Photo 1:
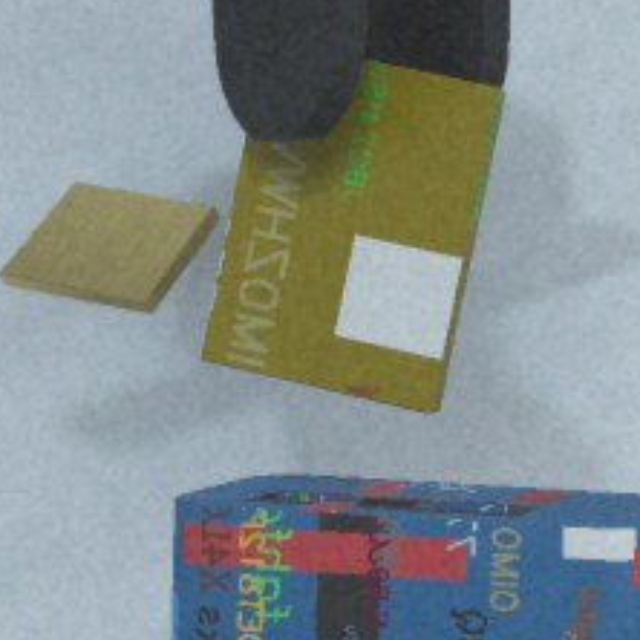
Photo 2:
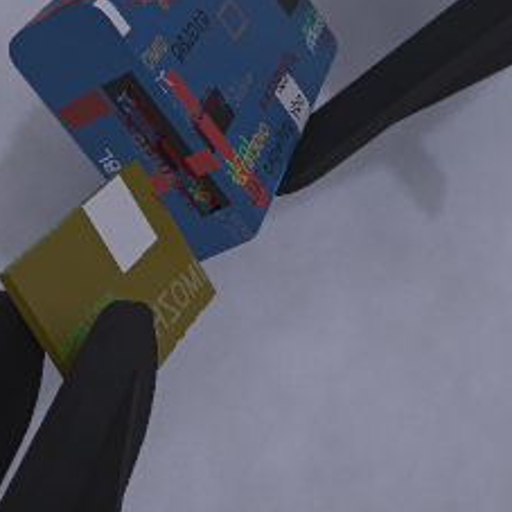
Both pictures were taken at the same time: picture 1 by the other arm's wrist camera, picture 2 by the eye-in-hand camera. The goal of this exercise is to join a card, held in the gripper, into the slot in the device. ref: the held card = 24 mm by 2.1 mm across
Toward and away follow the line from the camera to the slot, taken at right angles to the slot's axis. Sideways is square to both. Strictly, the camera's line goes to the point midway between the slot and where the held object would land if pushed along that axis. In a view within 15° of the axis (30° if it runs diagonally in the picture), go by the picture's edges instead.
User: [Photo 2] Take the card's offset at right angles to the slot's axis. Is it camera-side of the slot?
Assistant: No.

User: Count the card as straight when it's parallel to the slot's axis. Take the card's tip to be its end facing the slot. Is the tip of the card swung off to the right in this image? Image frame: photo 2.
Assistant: Yes.

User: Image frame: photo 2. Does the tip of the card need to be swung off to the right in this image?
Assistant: No.

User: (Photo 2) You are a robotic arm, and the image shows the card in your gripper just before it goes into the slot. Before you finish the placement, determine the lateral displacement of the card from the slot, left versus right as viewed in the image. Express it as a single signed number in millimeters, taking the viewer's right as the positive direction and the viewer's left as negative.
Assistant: +6 mm

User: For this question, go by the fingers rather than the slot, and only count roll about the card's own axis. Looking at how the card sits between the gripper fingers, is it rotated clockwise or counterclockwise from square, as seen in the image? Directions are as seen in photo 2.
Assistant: Counterclockwise

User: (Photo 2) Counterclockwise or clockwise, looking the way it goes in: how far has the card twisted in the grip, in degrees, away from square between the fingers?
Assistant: counterclockwise, 31 degrees

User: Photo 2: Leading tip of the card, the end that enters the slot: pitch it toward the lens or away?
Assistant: Toward the lens

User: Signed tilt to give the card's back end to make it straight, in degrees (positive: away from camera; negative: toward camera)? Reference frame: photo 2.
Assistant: +4°

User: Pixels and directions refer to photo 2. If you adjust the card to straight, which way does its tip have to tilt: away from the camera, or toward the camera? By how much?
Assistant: Toward the camera, 4 degrees
